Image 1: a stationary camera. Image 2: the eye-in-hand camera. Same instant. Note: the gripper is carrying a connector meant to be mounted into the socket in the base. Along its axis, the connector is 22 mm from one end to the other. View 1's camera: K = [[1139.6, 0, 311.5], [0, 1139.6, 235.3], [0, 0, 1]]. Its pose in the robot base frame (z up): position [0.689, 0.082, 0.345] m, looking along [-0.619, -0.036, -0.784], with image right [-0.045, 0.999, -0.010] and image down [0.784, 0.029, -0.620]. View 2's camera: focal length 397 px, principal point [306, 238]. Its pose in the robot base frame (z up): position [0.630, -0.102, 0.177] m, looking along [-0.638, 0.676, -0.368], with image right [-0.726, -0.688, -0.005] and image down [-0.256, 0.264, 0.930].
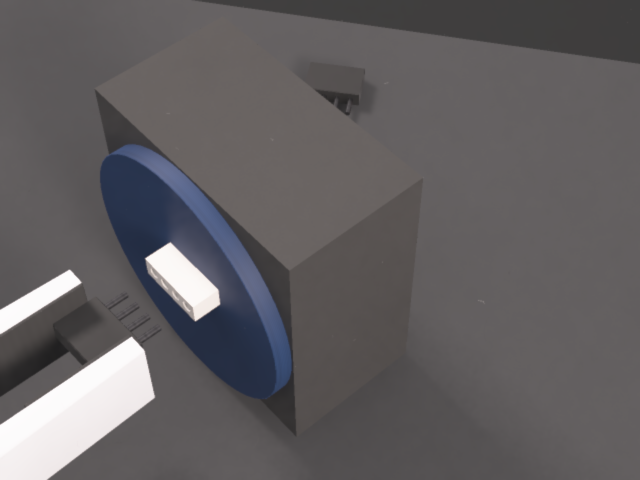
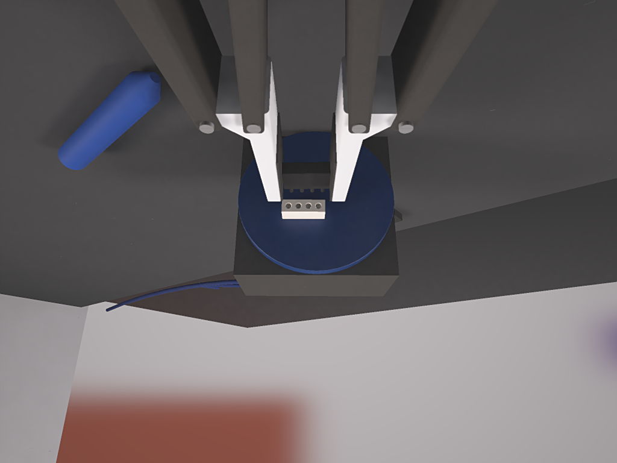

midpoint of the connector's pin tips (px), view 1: [142, 310]
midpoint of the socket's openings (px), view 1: [170, 289]
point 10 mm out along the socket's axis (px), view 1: [140, 309]
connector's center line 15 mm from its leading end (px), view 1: [98, 340]
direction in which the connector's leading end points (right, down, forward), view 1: [0.74, -0.51, 0.44]
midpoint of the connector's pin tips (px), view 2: [307, 190]
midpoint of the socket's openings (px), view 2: [303, 205]
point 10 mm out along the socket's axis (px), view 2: [303, 196]
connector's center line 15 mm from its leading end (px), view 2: [306, 175]
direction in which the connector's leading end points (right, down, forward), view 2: [0.02, 0.33, 0.94]
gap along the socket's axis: 8.6 mm
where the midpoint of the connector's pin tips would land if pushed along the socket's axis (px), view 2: [307, 198]
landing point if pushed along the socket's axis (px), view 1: [167, 294]

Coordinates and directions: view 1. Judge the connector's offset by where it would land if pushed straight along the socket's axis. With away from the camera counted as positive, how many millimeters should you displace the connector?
-4.4 mm

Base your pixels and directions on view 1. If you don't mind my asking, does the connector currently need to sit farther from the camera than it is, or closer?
closer

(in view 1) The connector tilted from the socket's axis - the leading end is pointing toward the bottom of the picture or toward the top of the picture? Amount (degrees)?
0°

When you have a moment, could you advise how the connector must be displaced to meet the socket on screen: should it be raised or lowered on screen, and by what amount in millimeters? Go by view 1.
Raised, 0.6 mm

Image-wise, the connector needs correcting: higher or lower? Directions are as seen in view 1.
Higher
